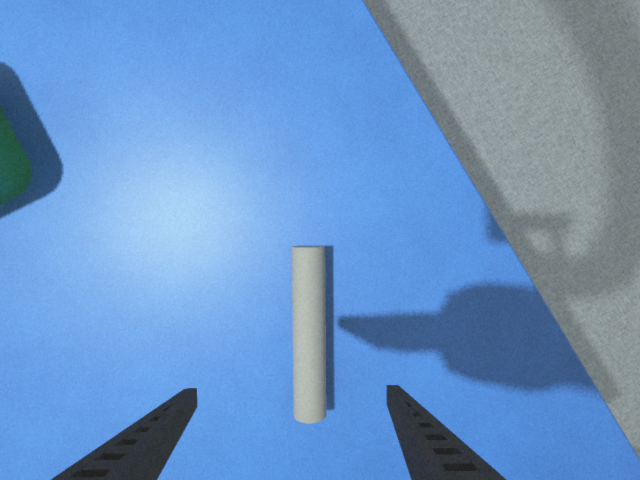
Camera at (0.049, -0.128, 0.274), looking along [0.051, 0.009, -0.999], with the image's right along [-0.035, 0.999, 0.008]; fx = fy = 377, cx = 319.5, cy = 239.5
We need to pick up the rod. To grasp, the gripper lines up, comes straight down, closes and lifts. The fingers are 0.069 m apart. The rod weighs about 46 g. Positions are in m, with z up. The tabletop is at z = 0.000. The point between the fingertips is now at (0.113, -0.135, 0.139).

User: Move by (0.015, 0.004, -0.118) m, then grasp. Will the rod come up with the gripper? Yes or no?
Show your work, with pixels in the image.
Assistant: Open fingertips: (258, 338) and (360, 336)
Their height above the table: 0.021 m
Way in: clear.
The fingers overlap it by 0.002 m from their tips.
They meet a corner or a slope.
That's too steep for friction to hold.
Answer: No

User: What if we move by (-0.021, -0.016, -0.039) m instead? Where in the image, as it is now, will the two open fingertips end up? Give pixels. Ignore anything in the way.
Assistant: (190, 313) and (338, 311)

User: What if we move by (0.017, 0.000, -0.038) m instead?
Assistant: (222, 394) and (369, 392)
